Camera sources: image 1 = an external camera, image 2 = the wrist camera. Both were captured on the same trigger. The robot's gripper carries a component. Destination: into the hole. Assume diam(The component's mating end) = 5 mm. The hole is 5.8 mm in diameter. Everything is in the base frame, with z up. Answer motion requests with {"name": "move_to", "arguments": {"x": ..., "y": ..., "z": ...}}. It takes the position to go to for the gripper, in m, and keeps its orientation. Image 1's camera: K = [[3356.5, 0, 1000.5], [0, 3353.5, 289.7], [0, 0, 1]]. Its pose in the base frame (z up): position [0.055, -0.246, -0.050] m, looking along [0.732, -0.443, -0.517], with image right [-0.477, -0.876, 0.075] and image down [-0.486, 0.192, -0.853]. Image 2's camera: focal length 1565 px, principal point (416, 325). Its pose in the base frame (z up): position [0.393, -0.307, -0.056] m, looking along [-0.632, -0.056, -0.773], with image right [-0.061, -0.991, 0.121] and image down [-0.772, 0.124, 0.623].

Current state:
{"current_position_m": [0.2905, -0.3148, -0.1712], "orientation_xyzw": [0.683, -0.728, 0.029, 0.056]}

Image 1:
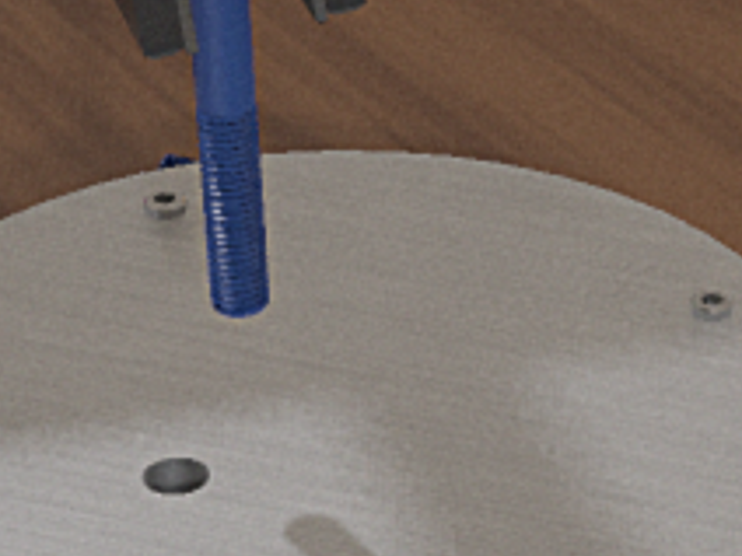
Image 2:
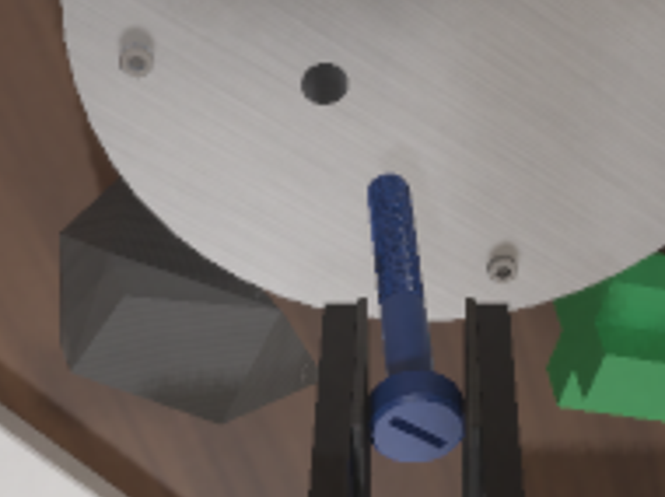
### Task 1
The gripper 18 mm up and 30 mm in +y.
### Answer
{"name": "move_to", "arguments": {"x": 0.2905, "y": -0.2848, "z": -0.1532}}

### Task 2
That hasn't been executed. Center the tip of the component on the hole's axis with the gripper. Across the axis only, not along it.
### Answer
{"name": "move_to", "arguments": {"x": 0.2941, "y": -0.3094, "z": -0.1712}}
